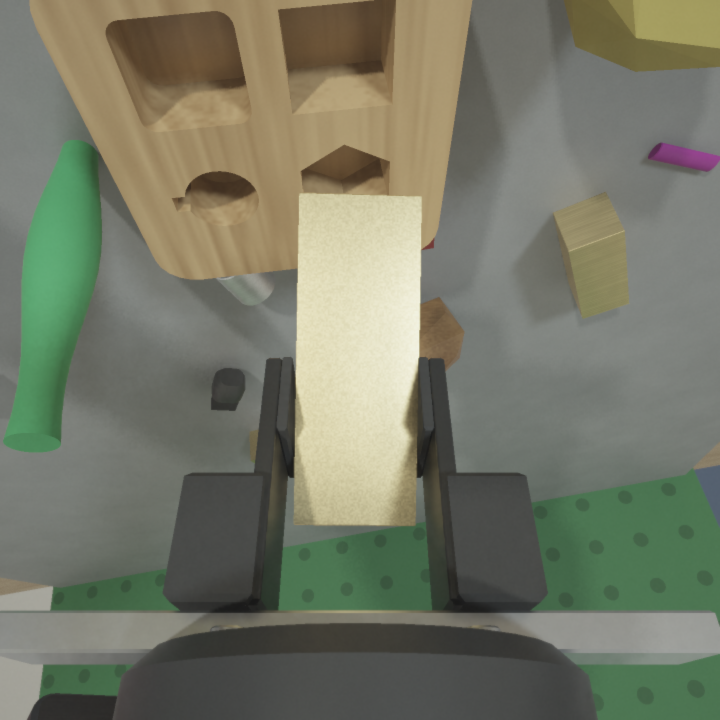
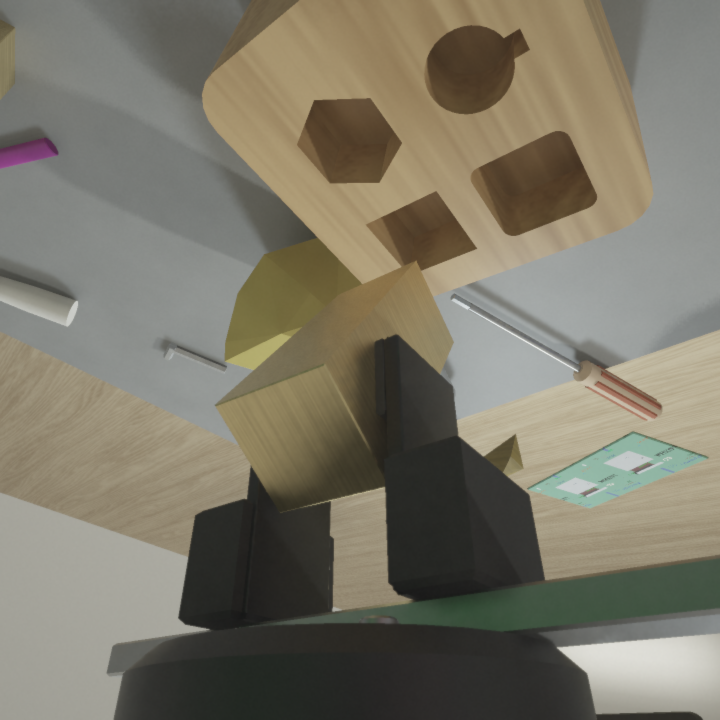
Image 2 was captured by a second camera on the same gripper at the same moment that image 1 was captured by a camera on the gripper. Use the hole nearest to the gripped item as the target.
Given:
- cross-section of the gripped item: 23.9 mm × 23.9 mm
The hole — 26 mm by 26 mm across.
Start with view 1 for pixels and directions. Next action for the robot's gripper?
Swing the gripped item's back end 11° to the right and 29° toward the viewer, pivoting on its tip. Move the gripped item 0.20 cm to the right and 0.81 cm toward the viewer. Then slide it straight in.
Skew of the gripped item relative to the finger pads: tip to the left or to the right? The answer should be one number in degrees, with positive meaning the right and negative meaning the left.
1
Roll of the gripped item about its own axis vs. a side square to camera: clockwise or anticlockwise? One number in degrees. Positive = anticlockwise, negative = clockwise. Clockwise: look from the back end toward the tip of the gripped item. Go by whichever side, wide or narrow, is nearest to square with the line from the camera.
-2
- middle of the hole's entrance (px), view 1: [340, 61]
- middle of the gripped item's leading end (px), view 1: [358, 210]
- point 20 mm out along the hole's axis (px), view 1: [350, 115]
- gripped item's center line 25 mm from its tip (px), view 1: [356, 325]
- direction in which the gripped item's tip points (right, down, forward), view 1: [0.02, -1.00, -0.01]
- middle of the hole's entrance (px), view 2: [421, 236]
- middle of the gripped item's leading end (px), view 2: [395, 317]
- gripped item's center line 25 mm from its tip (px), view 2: [368, 353]
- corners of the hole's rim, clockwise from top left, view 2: [365, 224], [436, 190], [477, 248], [409, 275]
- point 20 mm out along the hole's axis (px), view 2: [415, 282]
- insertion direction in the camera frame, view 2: [0.15, -0.82, 0.55]
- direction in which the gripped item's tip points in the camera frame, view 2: [0.31, -0.41, 0.85]
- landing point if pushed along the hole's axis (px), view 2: [410, 217]
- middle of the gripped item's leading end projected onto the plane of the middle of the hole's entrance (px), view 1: [337, 93]
